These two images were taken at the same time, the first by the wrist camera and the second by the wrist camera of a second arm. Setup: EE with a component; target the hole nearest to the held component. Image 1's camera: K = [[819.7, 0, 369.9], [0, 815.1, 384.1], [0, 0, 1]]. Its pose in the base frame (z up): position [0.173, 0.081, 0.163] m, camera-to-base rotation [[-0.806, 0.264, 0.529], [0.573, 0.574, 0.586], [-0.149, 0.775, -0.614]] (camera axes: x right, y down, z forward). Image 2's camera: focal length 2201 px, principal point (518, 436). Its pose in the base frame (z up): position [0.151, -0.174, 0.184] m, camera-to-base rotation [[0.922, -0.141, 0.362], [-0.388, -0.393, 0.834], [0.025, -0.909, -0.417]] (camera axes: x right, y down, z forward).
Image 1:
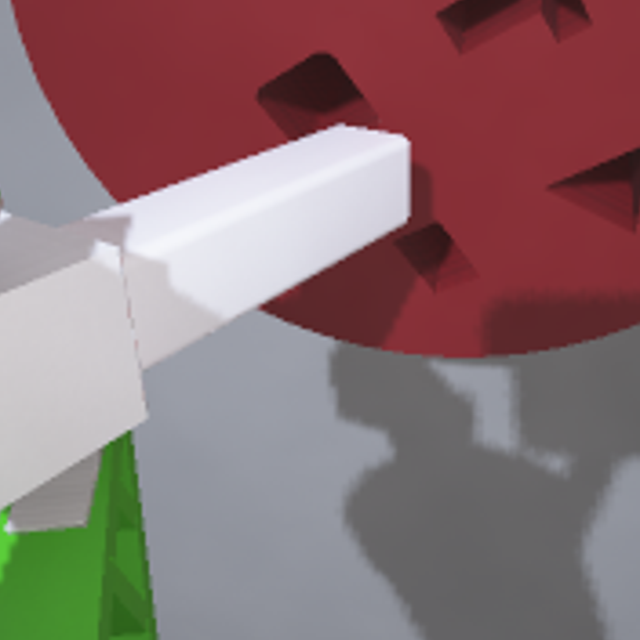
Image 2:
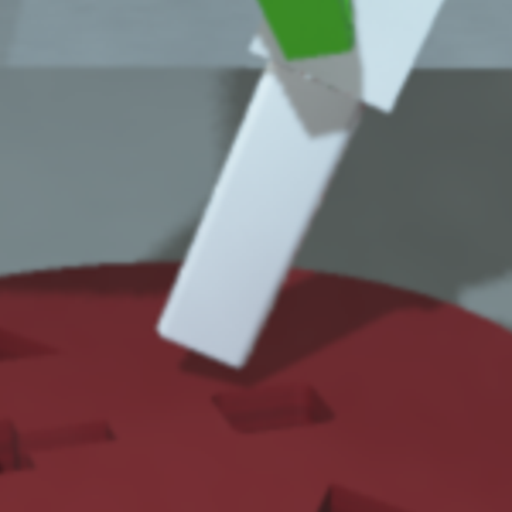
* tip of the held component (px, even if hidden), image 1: (374, 173)
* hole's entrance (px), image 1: (317, 109)
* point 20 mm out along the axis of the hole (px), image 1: (293, 183)
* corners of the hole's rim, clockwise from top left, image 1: (249, 93), (326, 46), (385, 125), (310, 165)
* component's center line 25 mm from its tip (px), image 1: (275, 219)
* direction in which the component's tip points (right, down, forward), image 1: [0.56, -0.44, 0.71]
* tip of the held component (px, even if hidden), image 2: (210, 324)
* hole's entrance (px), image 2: (273, 407)
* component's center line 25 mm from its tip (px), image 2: (258, 215)
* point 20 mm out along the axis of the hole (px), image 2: (270, 287)
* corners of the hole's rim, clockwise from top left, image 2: (207, 394), (307, 380), (340, 420), (236, 435)
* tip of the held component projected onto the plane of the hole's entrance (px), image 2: (212, 390)
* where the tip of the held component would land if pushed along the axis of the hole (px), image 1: (383, 133)
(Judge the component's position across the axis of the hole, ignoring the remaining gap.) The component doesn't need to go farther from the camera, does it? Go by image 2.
No, it doesn't.
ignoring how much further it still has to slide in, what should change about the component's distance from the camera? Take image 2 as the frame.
make it closer
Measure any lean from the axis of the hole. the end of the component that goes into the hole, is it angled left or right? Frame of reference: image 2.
left
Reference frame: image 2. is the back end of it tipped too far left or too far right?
right
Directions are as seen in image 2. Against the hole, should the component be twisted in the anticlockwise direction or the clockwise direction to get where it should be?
anticlockwise
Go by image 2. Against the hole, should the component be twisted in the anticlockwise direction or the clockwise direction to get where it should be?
anticlockwise
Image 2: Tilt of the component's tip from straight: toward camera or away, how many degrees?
Away, 25.7°
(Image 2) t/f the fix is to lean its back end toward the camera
false
